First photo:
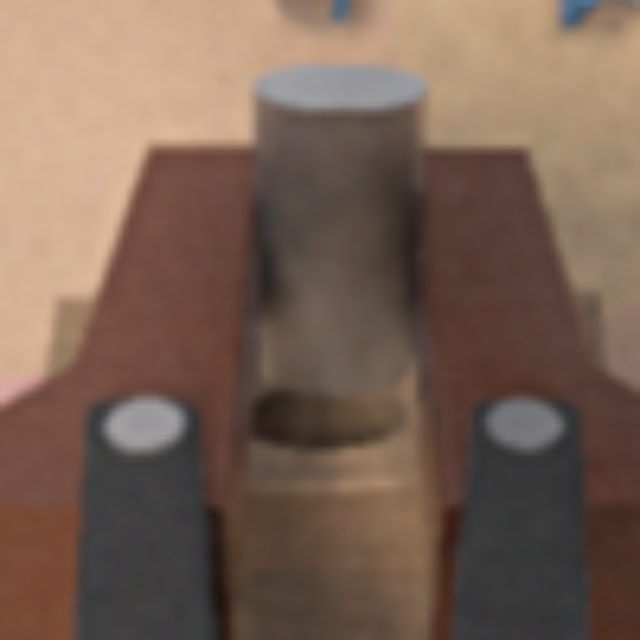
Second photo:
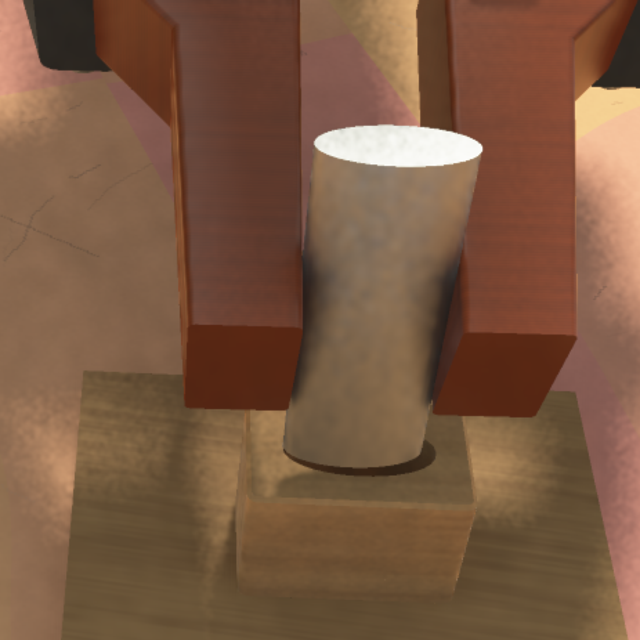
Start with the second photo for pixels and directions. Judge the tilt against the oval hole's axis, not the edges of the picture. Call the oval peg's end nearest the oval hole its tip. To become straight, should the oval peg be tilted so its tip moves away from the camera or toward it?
It should be tilted so its tip moves toward the camera.
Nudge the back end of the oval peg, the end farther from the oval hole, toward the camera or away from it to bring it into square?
Away from it
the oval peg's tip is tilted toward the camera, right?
no
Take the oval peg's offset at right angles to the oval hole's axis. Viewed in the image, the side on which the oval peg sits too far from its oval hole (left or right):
Left
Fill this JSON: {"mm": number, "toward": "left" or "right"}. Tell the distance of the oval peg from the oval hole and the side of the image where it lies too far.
{"mm": 0.7, "toward": "left"}
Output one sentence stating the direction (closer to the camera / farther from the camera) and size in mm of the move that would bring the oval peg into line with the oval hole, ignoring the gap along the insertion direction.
Move it 2.7 mm farther from the camera.
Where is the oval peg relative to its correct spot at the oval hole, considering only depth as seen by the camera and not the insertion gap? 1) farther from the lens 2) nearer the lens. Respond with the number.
2
